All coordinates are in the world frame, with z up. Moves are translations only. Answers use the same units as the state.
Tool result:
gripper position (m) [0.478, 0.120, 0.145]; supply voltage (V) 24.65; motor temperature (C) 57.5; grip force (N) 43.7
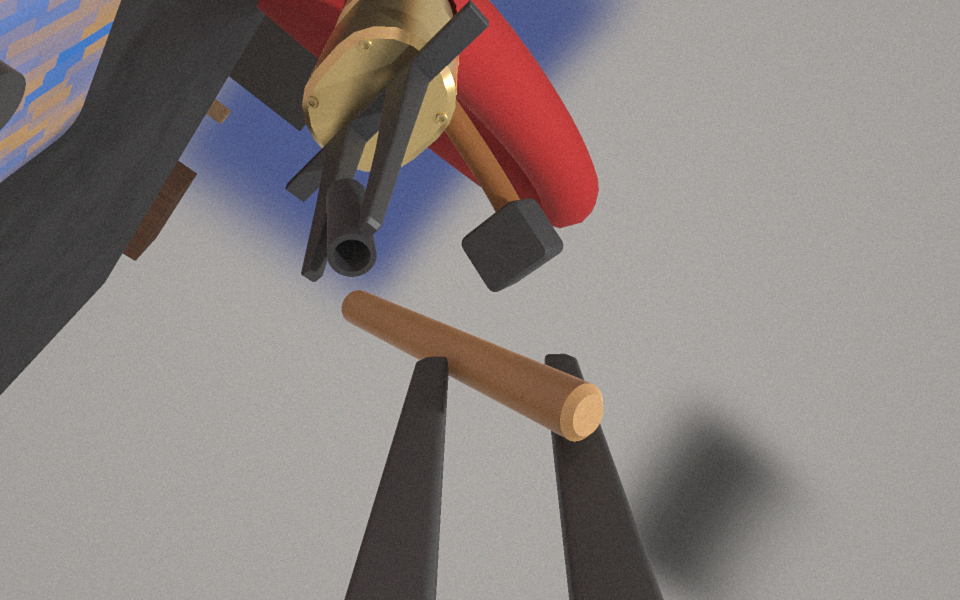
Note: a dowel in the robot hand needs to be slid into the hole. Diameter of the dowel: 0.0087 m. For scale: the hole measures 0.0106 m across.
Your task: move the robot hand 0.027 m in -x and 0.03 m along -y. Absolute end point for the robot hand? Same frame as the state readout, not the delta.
[0.451, 0.090, 0.145]
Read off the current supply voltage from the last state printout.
24.65 V
